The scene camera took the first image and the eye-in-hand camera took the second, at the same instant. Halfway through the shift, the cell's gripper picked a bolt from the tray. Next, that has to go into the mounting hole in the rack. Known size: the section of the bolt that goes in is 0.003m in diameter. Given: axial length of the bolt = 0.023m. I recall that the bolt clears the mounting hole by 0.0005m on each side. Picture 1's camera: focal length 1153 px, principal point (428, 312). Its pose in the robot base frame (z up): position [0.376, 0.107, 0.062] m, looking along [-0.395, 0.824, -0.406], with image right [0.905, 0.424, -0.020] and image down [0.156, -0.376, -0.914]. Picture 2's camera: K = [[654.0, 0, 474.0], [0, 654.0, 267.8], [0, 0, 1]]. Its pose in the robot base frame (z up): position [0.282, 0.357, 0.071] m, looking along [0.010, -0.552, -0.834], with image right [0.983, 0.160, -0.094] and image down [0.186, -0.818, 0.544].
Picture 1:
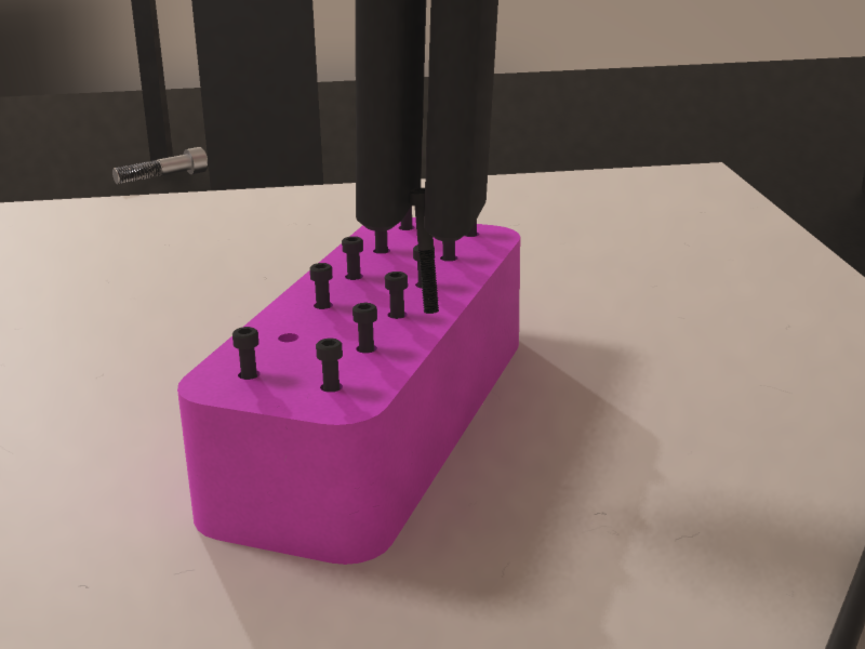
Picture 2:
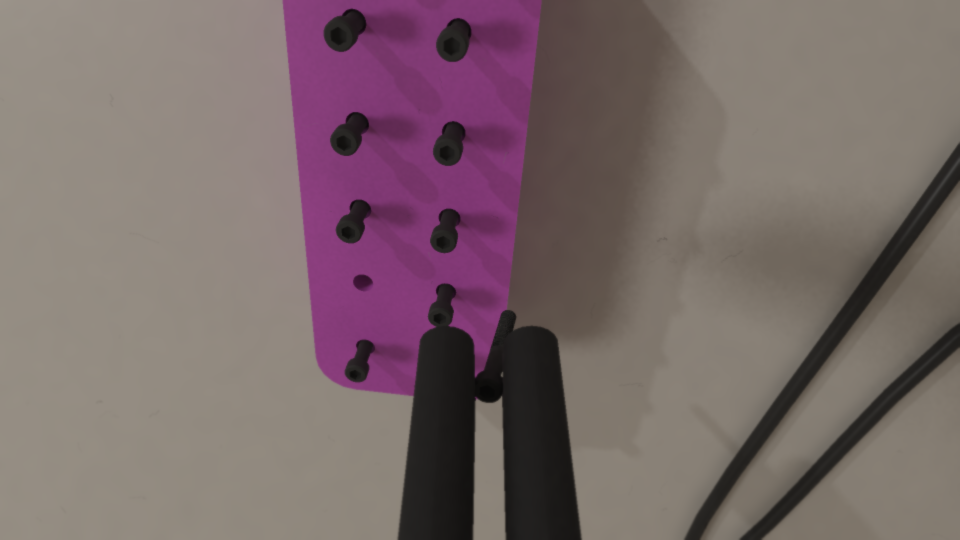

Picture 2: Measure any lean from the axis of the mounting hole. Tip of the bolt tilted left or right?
Right

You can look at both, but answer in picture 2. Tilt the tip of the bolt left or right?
Left

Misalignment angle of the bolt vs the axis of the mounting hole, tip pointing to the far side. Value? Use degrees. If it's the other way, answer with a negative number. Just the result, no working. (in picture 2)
5

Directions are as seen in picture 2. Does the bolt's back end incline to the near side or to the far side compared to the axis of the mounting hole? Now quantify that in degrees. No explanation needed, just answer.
Near side, 5°

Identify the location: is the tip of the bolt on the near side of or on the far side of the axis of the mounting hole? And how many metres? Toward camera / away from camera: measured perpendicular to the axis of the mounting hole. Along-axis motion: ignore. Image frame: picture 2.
Near side, 0.0070 m

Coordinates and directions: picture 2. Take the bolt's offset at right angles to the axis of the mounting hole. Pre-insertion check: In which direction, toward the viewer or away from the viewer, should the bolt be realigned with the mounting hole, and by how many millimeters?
Away from the viewer, 7.0 mm
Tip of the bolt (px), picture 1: (431, 311)
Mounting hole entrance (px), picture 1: (288, 337)
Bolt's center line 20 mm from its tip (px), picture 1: (422, 206)
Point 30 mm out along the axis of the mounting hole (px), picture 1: (277, 191)
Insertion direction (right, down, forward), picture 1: [0.02, 0.91, 0.41]
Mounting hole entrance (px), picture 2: (363, 282)
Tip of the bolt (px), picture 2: (508, 316)
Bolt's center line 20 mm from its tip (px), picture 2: (490, 380)
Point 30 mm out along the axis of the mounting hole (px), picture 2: (318, 388)
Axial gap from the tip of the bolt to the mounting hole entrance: 0.0085 m
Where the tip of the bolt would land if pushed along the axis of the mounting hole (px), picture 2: (510, 290)
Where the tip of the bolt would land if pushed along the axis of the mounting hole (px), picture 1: (432, 352)

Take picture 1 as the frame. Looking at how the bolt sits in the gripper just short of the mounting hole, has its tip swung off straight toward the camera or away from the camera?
Its tip has swung 8° toward the camera.

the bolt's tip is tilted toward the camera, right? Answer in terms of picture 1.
yes
